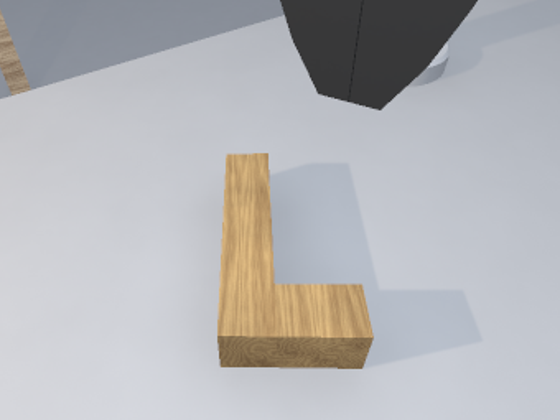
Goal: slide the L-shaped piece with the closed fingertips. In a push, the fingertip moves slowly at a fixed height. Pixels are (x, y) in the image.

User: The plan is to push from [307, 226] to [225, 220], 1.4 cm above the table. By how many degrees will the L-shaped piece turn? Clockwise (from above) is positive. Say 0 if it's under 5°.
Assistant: -33
